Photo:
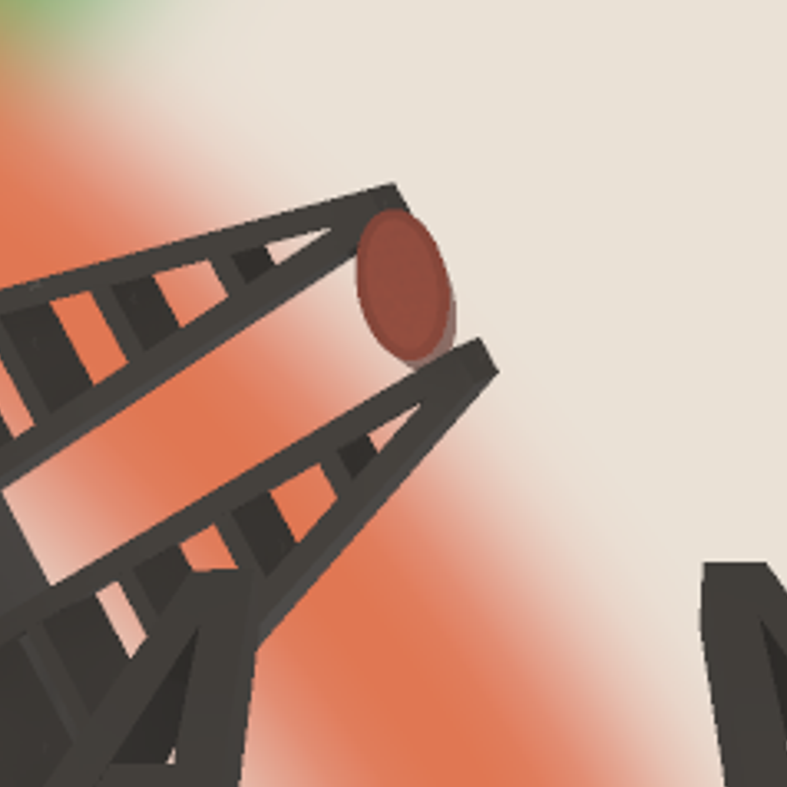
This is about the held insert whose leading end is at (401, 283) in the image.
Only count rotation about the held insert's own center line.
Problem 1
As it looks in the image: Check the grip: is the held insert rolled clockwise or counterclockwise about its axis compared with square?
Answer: Clockwise
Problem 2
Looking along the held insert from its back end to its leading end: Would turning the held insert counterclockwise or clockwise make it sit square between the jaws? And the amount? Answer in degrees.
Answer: 18° clockwise
